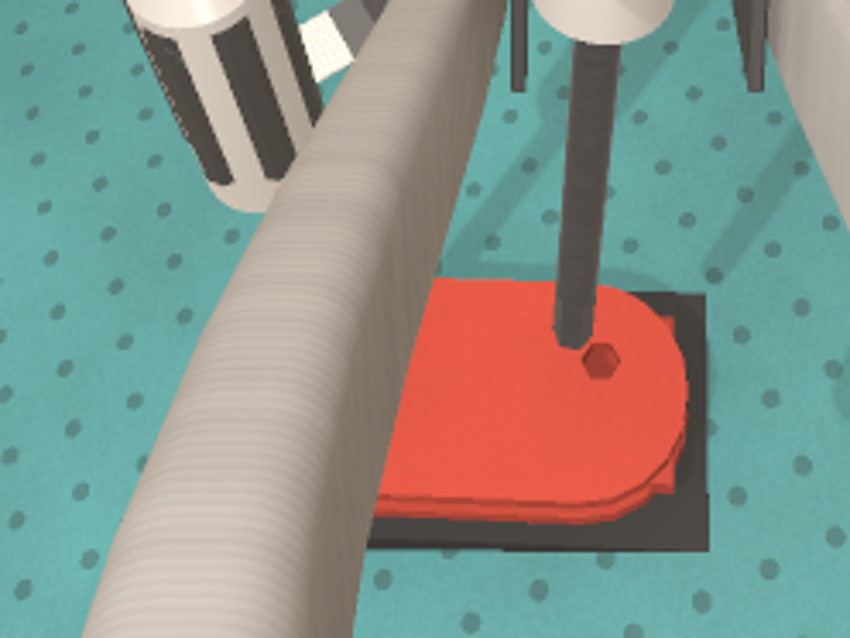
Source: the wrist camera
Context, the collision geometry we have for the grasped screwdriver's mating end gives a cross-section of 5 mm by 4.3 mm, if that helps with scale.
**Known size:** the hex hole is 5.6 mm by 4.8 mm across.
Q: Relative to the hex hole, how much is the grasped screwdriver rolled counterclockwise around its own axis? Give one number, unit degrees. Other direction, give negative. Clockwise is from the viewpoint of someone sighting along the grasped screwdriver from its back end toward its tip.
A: -7
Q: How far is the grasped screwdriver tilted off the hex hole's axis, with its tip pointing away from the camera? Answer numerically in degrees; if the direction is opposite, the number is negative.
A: -7
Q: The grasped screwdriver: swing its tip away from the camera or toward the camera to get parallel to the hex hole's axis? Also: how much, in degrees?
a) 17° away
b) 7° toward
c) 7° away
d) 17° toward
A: c
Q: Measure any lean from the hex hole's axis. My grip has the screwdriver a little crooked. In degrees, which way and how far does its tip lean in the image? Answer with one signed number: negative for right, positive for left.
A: 7°
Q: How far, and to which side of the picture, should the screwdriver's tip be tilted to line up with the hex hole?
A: 7° to the right
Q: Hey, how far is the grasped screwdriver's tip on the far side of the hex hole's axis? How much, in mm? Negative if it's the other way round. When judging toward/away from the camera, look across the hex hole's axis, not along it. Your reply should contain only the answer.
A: -8.0
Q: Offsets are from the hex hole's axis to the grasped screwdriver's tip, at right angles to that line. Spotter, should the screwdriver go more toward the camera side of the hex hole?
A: No
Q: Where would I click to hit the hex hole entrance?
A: [600, 360]
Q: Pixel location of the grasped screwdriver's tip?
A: [572, 333]
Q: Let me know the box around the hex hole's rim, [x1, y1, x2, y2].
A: [581, 343, 619, 378]
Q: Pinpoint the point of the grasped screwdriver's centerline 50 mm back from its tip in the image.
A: [595, 66]
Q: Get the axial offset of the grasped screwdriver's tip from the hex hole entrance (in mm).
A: 29.0 mm
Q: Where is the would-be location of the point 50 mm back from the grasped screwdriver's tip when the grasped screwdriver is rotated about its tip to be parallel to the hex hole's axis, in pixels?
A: [544, 125]
